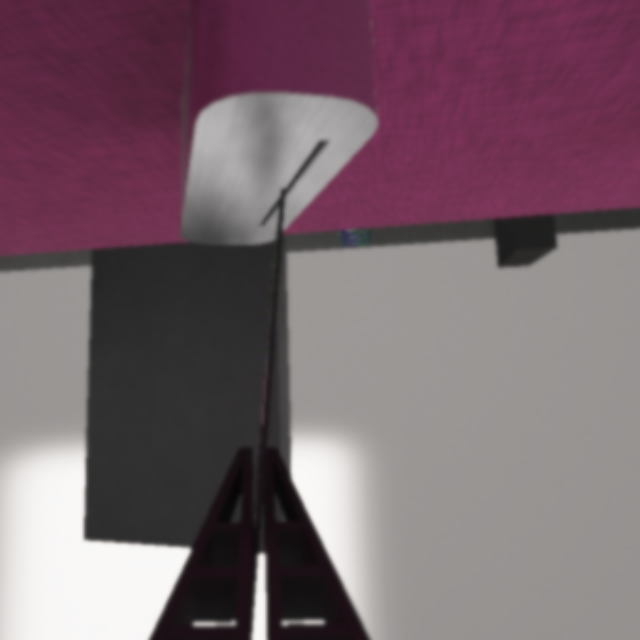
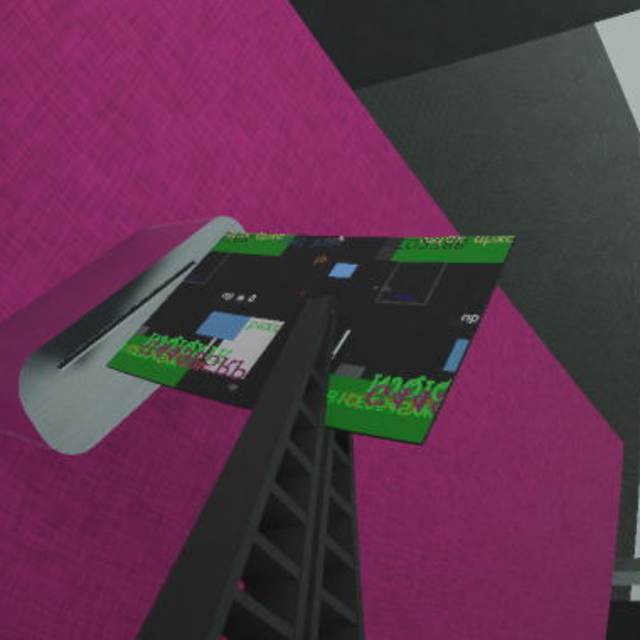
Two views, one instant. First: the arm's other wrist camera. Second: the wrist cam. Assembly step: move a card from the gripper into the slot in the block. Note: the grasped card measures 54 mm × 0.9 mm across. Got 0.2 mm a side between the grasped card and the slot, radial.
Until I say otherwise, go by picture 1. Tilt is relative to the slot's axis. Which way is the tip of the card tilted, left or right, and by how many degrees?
Right, 5 degrees
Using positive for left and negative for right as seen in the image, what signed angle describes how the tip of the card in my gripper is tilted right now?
-5°
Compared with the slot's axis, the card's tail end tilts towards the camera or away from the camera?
Towards
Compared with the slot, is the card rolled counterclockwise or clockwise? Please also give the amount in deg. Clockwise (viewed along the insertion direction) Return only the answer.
10° counterclockwise
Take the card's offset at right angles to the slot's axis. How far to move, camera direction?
8.2 mm toward the camera.
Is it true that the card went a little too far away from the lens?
Yes
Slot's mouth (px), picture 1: [286, 193]
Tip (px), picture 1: [277, 235]
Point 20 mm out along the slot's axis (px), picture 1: [288, 284]
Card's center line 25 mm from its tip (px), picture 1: [269, 343]
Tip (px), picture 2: [170, 295]
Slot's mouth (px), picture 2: [132, 311]
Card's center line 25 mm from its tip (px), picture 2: [238, 306]
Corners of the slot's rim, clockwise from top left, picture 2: [61, 363], [191, 262], [193, 265], [63, 367]
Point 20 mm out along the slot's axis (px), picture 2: [181, 311]
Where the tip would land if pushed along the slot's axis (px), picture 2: [153, 295]
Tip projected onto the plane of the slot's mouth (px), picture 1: [276, 204]
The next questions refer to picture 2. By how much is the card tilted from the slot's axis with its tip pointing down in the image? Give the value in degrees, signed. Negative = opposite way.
-7
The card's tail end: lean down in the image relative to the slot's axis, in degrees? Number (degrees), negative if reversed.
7
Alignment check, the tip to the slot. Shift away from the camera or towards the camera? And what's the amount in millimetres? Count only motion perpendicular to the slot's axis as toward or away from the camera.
7.4 mm towards
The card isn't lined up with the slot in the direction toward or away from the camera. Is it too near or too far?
Too far
